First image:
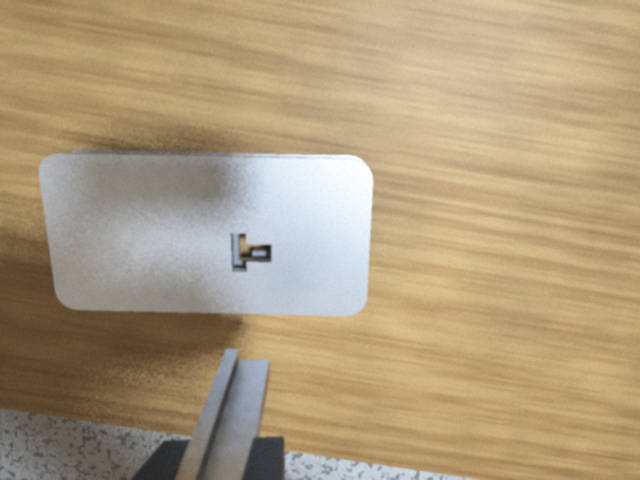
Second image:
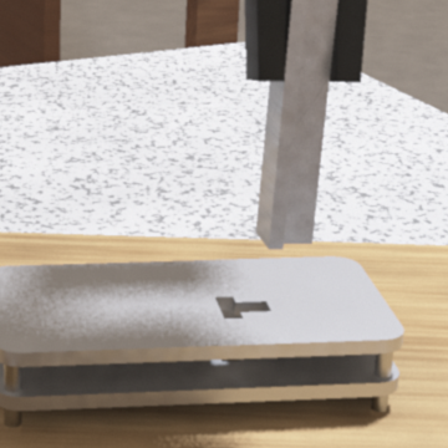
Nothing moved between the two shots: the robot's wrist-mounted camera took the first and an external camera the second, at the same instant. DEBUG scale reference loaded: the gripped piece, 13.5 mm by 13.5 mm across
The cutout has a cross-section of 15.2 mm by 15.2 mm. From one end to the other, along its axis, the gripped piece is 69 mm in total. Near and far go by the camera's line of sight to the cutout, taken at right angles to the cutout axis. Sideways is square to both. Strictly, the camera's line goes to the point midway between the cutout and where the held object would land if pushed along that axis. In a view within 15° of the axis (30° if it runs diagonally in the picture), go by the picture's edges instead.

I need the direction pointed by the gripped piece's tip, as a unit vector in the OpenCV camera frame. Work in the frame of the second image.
[-0.06, 0.94, 0.32]

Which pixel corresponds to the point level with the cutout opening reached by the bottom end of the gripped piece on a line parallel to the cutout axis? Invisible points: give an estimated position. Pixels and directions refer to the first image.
[262, 322]

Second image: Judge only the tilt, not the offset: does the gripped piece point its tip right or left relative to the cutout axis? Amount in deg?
1 degree left

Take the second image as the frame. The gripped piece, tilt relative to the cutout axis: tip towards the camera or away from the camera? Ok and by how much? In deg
4 degrees towards

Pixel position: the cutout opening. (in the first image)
[251, 253]

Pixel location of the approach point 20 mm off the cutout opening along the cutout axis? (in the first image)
[242, 270]

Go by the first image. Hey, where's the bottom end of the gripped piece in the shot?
[248, 367]

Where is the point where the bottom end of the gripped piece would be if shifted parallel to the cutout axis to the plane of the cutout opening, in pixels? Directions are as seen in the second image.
[277, 349]

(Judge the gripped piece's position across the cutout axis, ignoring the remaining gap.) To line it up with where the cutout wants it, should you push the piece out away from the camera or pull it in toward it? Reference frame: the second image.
Push out

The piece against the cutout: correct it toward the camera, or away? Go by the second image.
away

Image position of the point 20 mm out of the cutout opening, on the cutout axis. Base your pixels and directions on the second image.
[248, 245]

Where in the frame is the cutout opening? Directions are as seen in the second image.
[244, 307]

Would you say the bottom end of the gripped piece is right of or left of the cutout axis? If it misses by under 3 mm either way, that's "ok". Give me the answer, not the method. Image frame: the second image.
Right

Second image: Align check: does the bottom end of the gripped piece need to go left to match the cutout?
Yes

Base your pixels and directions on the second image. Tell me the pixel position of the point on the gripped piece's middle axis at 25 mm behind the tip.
[294, 153]

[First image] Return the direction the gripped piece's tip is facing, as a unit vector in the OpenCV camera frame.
[-0.02, -0.21, 0.98]

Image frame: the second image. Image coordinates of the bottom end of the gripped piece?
[285, 240]

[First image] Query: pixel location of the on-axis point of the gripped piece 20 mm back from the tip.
[239, 401]

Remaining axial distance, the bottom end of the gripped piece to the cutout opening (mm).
33.6 mm
